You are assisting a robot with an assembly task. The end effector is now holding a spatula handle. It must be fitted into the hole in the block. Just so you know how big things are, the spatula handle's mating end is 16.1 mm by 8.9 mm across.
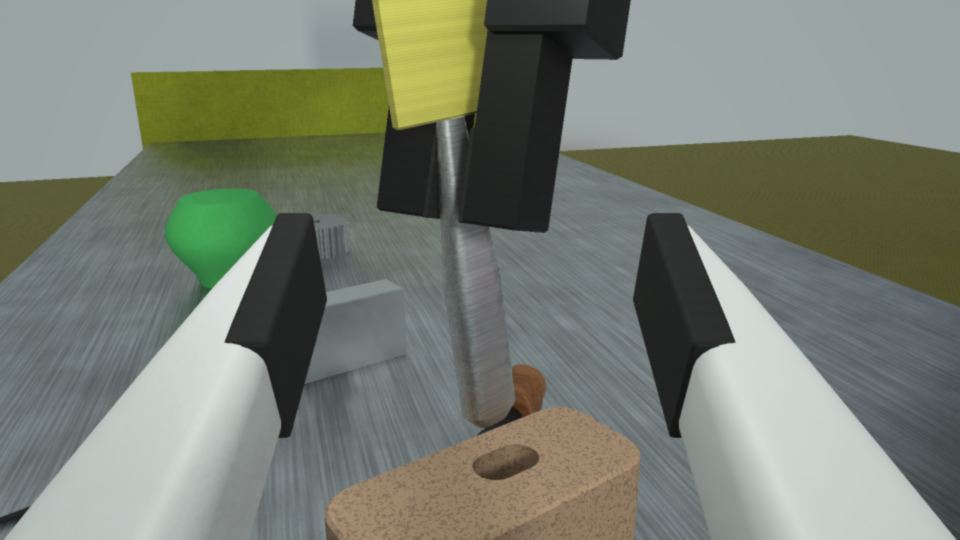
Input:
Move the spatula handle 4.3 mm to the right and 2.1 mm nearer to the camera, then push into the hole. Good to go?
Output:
Not yet. Swing the spatula handle's tail end 7° to the right, pivoting on its lower end. Twist it 2° clockwise, as seen from its tail end. Then make that move, and guide it straight in.

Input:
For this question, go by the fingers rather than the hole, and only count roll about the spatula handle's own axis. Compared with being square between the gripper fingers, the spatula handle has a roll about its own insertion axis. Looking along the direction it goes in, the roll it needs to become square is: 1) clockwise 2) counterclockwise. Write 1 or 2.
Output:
2

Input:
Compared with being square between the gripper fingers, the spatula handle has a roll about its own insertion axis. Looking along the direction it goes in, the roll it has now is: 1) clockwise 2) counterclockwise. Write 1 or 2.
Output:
1

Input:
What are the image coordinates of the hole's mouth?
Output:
[506, 461]

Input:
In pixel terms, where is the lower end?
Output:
[490, 419]

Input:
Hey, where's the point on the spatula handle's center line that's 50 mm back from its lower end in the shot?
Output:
[467, 245]

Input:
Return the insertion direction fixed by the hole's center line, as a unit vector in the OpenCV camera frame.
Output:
[0.01, 0.95, 0.32]

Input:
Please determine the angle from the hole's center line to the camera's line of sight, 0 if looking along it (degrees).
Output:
56°

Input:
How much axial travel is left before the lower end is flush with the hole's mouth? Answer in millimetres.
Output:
11.9 mm

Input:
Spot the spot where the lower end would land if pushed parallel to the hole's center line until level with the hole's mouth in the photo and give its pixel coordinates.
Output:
[490, 456]

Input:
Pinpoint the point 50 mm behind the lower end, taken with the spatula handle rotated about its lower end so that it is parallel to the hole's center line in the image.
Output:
[490, 243]
